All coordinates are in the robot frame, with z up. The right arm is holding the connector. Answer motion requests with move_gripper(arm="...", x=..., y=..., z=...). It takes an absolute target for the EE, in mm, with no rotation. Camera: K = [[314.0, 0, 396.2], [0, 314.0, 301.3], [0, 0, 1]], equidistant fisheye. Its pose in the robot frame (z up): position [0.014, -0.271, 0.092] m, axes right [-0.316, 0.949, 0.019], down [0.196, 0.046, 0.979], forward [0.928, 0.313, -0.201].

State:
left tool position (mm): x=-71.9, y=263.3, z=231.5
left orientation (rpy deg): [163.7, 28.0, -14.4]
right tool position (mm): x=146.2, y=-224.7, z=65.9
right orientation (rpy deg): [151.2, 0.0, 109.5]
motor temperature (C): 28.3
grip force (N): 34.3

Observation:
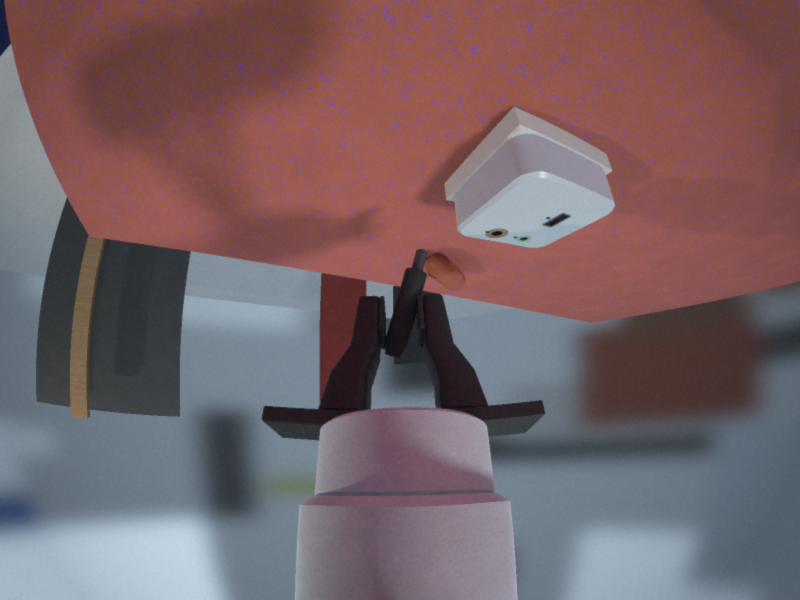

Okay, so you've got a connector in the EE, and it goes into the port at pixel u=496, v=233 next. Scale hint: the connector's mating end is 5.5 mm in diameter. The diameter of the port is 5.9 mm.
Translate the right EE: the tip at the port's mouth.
move_gripper(arm="right", x=131.3, y=-191.0, z=58.0)
